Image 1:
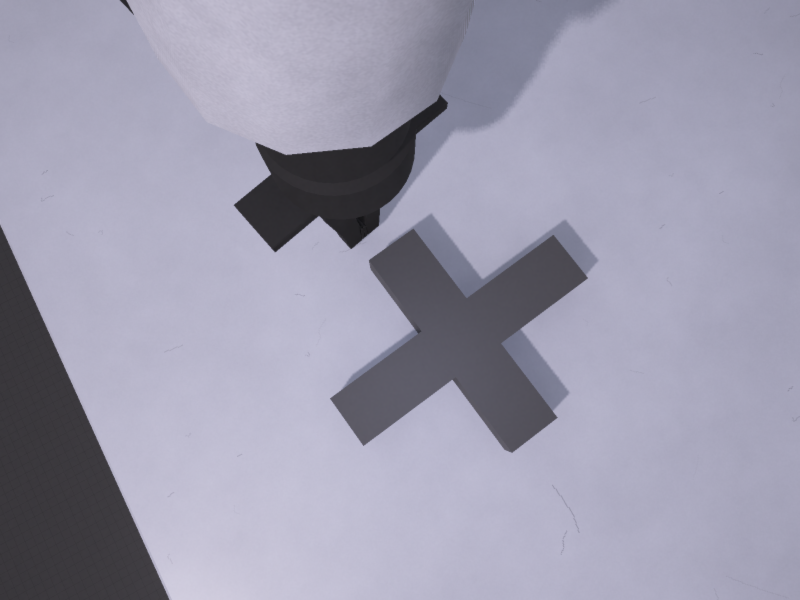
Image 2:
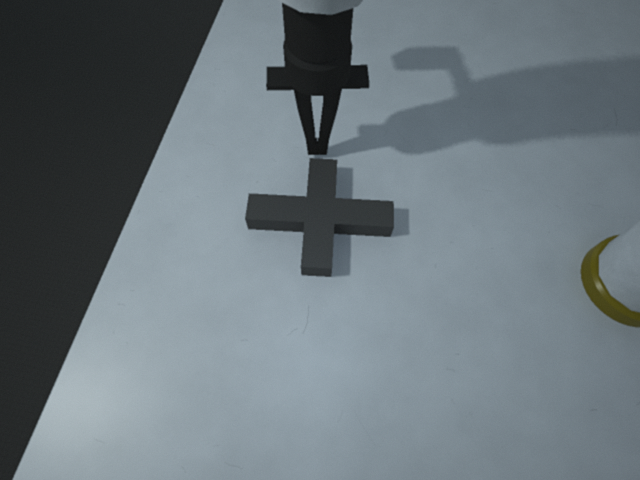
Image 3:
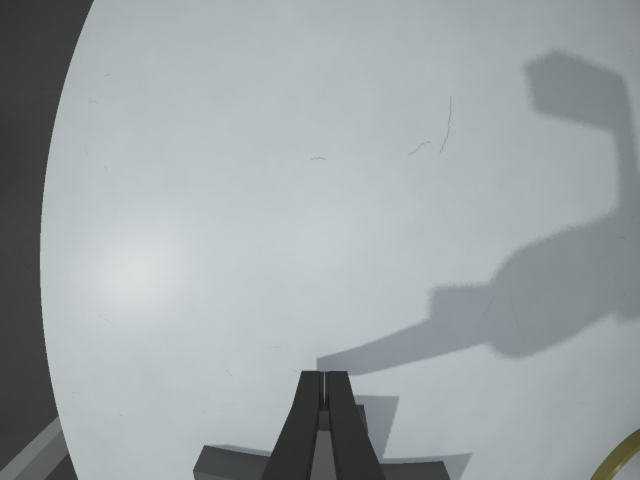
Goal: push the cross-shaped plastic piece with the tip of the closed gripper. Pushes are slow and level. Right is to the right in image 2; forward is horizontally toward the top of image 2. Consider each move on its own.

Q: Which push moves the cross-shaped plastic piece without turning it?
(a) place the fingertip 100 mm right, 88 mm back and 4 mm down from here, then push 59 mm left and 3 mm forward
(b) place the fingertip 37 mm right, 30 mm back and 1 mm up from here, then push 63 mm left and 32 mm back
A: (a)

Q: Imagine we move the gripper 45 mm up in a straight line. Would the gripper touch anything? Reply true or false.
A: false

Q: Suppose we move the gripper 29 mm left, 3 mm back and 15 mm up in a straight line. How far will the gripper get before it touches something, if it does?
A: All the way

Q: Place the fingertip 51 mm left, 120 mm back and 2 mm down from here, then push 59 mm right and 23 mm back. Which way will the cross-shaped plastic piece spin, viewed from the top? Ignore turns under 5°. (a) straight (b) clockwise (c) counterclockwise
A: c

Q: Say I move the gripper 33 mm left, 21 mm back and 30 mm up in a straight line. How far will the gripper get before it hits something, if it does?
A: All the way

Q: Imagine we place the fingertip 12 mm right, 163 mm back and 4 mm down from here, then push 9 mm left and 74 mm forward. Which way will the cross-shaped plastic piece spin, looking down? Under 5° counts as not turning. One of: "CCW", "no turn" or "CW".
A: no turn

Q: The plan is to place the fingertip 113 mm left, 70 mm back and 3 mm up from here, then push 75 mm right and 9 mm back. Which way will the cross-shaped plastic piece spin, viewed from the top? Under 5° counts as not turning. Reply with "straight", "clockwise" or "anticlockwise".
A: straight

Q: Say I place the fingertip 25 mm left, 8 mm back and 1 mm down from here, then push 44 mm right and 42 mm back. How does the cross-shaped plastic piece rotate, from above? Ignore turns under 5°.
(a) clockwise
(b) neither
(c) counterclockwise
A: a

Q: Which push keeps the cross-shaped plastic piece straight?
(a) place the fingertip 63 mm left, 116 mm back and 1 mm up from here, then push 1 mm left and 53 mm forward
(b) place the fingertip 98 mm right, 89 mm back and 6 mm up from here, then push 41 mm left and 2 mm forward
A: (b)

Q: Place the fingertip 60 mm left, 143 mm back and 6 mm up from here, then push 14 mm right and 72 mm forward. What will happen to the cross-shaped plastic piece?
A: It slides, and turns clockwise by about 20° (seen from above).

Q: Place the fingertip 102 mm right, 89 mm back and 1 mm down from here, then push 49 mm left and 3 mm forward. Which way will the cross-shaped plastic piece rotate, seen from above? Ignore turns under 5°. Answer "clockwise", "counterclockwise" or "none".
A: none

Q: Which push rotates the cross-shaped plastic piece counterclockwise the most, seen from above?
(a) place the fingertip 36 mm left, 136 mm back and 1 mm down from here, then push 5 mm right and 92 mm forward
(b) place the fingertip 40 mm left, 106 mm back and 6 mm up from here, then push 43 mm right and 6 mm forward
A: (b)
